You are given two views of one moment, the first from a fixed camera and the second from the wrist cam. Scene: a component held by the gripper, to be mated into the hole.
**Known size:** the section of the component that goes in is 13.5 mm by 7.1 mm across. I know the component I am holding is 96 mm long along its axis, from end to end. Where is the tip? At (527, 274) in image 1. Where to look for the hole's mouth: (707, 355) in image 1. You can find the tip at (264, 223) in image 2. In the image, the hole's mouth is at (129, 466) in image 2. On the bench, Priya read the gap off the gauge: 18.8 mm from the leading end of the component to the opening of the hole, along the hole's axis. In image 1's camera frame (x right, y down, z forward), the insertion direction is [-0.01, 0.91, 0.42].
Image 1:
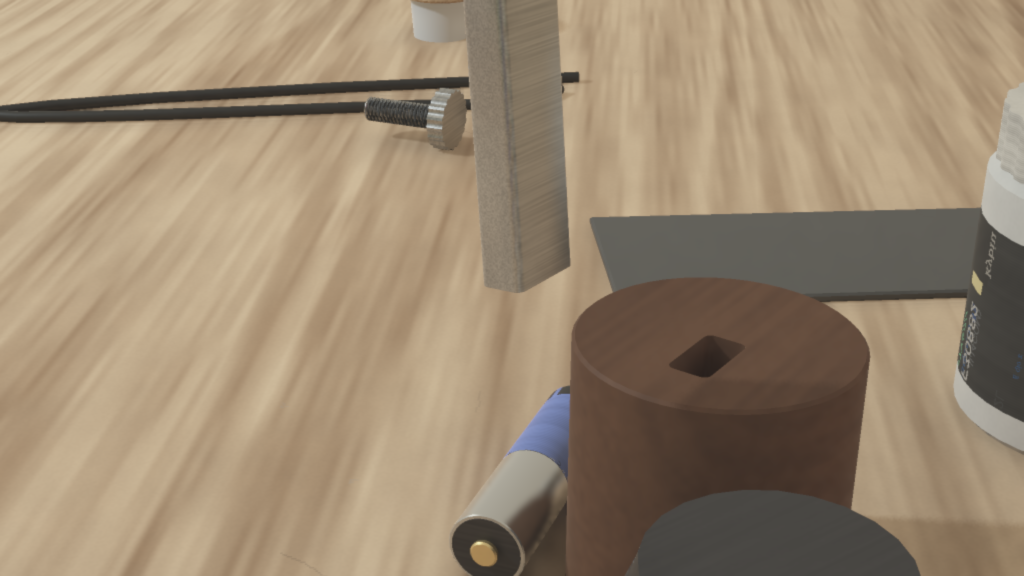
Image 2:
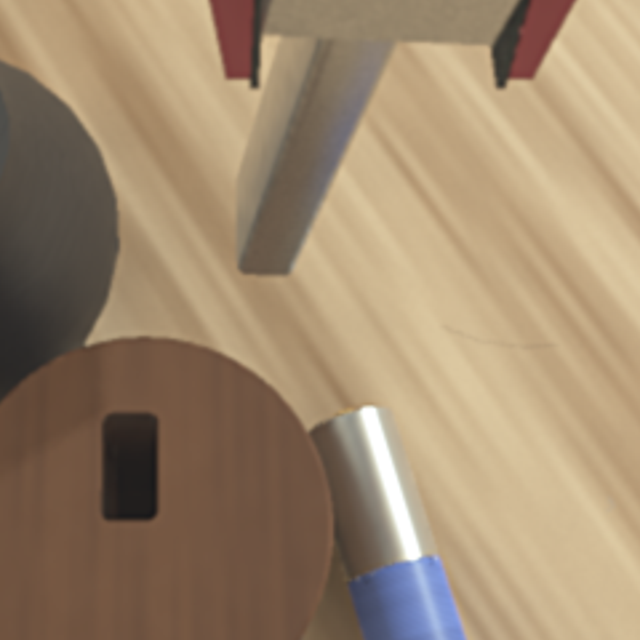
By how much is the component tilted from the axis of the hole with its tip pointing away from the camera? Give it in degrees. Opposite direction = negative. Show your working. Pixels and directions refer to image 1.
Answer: If it were straight, the component would be seen about 65° from end-on
It's seen about 69° from end-on
Its top leans 69 - 65 = 4° farther from the camera, so its tip points closer to the camera
=> -4
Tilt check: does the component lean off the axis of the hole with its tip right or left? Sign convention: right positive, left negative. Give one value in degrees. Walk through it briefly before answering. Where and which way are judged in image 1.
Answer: Tip at (527, 274)
30 mm back along its center line: (515, 71)
If it were straight, that would be at (530, 75)
The difference has a component of 15.8 px left
At about 7.27 px/mm, that's 15.8 / 7.27 = 2.2 mm
Its top leans asin(2.2 / 30) = 4° that way, so its tip points right
=> 4
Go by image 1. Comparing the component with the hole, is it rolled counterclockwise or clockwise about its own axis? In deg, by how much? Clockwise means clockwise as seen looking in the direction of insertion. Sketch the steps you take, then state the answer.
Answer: Across its tip, its midline runs from (508, 270) to (547, 278)
Matched to the hole, that would run from (508, 271) to (547, 278)
So it's rolled about 1° clockwise
=> 1 degree clockwise
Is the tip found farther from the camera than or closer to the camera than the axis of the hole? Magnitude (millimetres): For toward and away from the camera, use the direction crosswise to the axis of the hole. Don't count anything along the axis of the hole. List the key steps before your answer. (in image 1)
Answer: Image 1: tip at (527, 274), hole at (707, 355)
Image 2: tip at (264, 223), hole at (129, 466)
Let g be the gap along the axis, d the offset away from image 1's camera, and s the offset to the right in image 1
s ≈ -27.6 mm
In image 1 it looks 9.8 mm out along the axis: 0.89 g + 0.46 d + 0.03 s = 9.8
In image 2 it looks 25.3 mm out along the axis: 0.23 g - 0.92 d - 0.33 s = 25.3
Solving: g = 18.6 mm, d = -12.9 mm
=> 12.9 mm closer
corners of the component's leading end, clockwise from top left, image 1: (480, 285), (534, 256), (573, 264), (520, 294)
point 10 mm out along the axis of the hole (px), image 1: (711, 298)
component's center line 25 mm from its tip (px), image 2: (295, 142)
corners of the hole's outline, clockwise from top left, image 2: (102, 412), (158, 412), (158, 521), (100, 521)
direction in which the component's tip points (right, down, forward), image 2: [-0.10, 0.43, 0.90]
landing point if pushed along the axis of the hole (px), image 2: (259, 274)
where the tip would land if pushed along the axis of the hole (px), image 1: (526, 387)
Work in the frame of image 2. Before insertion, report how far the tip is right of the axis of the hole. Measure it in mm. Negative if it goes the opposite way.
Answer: 17.1
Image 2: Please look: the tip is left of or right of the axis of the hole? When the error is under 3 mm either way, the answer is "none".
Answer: right
